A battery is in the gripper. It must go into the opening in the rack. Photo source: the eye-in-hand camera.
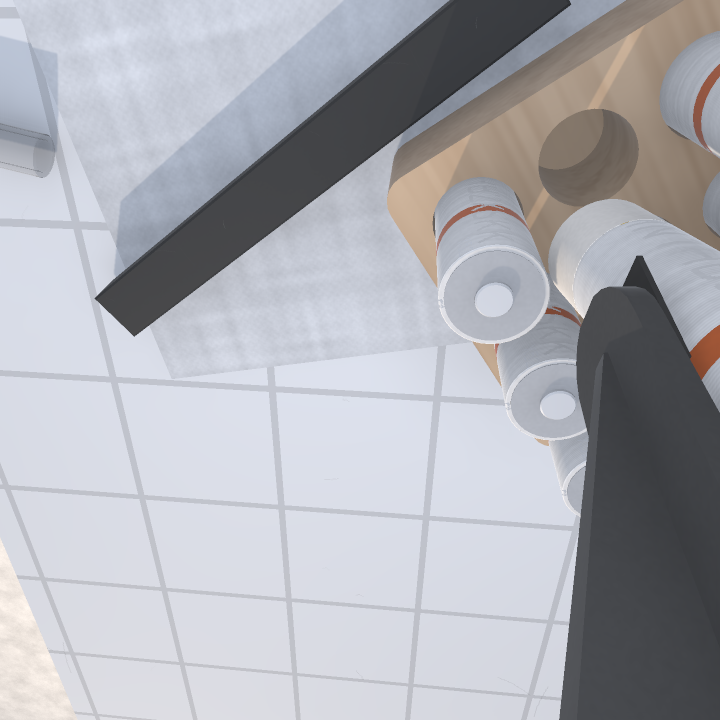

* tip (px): (601, 253)
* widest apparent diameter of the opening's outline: 107 px
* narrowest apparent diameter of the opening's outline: 90 px
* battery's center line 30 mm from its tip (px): (691, 326)
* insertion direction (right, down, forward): [0.09, -0.53, 0.85]
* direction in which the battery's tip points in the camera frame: [-0.02, -0.45, 0.89]
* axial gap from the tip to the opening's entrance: 29.2 mm
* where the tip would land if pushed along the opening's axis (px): (568, 198)
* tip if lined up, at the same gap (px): (628, 206)

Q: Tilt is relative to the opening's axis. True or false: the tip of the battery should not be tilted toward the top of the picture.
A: False

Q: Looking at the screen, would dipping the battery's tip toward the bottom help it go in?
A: No

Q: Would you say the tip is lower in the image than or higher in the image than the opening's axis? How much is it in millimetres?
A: lower, 8.1 mm

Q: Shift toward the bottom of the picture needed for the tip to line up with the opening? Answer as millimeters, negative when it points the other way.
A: -8.1
